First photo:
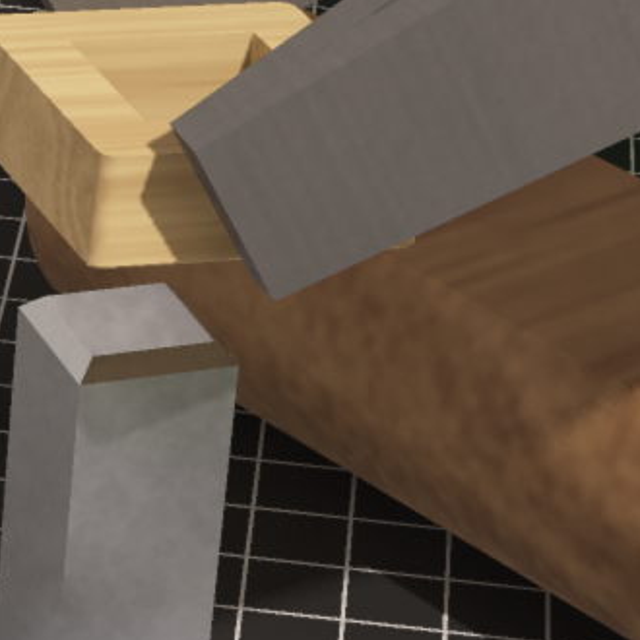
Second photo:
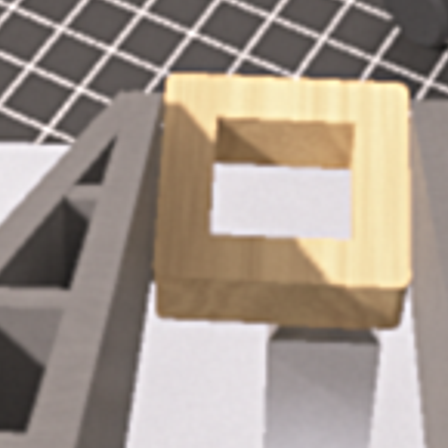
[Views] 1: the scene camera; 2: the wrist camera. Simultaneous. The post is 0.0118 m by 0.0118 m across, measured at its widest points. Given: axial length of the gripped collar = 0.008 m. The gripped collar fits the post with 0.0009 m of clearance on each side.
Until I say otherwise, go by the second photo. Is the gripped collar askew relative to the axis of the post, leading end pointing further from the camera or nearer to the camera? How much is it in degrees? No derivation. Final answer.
further, 3 degrees

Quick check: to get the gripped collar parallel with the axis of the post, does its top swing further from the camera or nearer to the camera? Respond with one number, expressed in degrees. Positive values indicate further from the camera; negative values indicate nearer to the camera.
+3

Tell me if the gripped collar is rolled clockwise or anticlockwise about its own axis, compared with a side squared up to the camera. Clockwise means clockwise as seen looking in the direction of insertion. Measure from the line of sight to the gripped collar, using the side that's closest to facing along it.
anticlockwise

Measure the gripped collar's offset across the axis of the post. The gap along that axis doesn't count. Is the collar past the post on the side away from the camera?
No

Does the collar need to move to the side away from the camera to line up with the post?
Yes

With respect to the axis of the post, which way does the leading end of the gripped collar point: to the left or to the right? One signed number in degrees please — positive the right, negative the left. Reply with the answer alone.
-1

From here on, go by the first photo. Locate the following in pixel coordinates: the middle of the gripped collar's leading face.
(186, 185)

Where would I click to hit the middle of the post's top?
(129, 318)

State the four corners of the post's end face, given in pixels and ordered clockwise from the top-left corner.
(44, 296), (164, 282), (214, 341), (92, 356)

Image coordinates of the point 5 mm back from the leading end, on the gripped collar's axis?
(195, 117)

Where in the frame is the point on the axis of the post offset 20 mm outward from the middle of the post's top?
(152, 55)

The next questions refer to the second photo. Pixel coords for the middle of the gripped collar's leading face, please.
(280, 223)

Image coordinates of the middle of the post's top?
(325, 287)

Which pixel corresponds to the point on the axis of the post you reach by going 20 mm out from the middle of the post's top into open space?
(334, 168)

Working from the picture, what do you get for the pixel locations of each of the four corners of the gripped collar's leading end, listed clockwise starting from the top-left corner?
(167, 121), (399, 132), (402, 332), (153, 321)

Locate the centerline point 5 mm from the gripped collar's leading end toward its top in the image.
(283, 194)

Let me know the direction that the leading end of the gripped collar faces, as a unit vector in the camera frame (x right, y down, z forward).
[-0.03, 0.56, 0.82]

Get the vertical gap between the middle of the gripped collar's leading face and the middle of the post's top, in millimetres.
12 mm

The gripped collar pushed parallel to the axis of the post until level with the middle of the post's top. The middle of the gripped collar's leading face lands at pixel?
(277, 295)

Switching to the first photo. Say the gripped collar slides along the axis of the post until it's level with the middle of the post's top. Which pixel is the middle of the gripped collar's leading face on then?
(171, 349)

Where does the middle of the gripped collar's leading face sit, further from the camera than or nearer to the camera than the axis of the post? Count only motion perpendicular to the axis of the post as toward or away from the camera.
nearer

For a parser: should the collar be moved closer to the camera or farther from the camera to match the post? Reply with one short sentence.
It should be moved farther from the camera.
